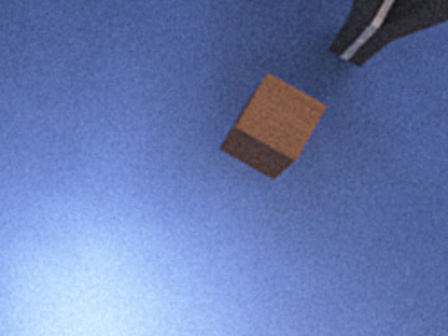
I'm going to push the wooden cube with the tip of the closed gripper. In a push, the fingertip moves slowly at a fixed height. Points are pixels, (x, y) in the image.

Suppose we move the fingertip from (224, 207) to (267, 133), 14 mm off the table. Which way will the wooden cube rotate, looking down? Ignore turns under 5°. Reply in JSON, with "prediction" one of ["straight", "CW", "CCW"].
{"prediction": "straight"}
